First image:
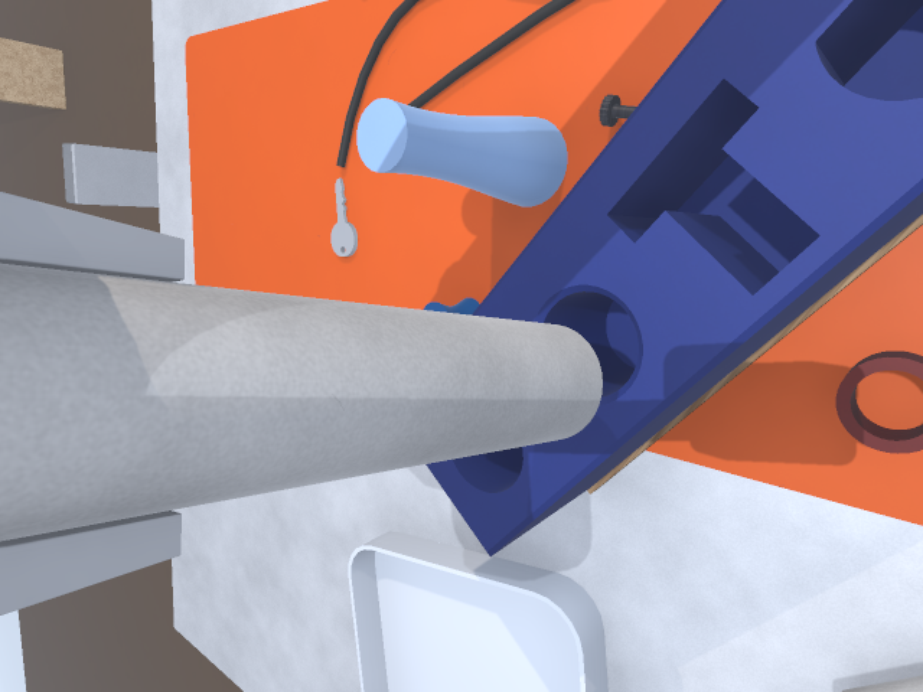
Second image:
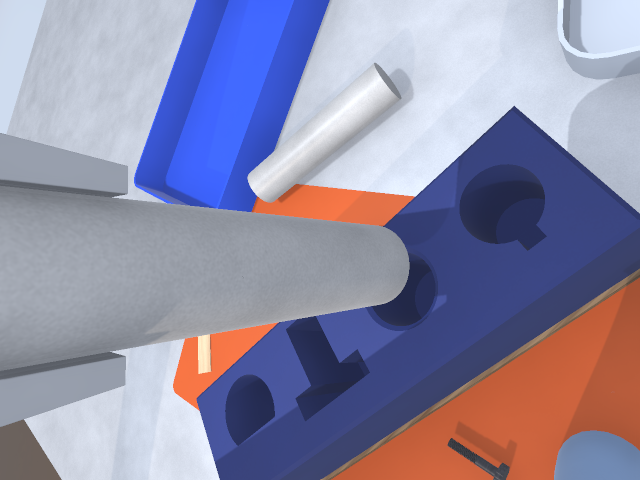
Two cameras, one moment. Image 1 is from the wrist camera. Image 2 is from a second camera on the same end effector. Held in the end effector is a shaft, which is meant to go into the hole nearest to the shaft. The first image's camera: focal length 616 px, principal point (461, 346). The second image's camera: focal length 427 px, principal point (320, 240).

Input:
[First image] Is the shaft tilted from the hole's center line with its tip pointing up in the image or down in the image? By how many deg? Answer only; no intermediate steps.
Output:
Down, 9 deg
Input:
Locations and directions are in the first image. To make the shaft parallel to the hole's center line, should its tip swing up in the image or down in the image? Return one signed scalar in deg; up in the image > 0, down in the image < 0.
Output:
9
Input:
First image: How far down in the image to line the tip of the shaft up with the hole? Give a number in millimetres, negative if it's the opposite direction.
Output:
-6.5
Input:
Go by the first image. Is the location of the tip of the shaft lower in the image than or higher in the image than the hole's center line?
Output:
Lower
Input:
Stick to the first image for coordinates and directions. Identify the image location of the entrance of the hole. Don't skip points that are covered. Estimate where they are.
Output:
(583, 346)
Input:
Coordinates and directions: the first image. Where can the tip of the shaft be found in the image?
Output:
(549, 382)
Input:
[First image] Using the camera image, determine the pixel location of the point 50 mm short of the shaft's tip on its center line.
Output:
(421, 386)
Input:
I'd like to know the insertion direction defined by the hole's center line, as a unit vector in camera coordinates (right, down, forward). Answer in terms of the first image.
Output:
[0.62, -0.13, 0.78]
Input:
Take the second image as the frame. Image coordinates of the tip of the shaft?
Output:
(373, 265)
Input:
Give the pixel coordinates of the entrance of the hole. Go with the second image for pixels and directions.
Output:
(398, 288)
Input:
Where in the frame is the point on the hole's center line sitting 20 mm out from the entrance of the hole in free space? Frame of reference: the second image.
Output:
(373, 282)
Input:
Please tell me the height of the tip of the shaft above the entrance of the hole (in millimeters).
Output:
21.0 mm
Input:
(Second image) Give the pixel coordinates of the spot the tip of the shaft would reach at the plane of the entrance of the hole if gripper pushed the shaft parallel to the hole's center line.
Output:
(399, 272)
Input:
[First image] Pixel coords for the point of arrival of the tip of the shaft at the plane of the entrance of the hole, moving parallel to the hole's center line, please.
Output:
(585, 369)
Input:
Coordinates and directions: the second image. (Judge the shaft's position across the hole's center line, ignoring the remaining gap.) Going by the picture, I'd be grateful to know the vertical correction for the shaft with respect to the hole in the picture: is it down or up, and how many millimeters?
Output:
Down, 6.6 mm
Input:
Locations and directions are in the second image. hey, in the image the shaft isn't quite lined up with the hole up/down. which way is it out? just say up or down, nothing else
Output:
up
